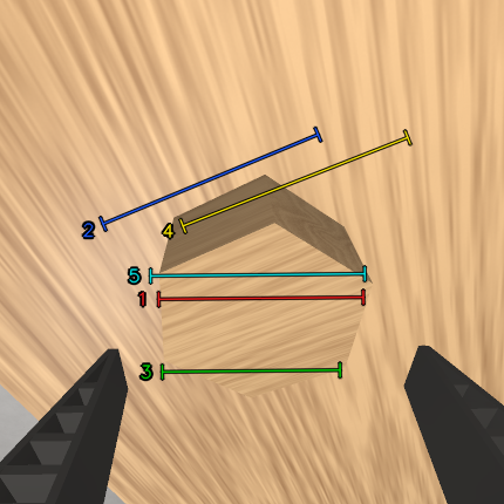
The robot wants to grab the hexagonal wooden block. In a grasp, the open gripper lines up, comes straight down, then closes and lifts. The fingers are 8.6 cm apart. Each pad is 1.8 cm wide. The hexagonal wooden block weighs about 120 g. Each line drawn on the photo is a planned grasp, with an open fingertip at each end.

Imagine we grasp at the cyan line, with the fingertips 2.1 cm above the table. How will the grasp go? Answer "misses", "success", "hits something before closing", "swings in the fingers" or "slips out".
success
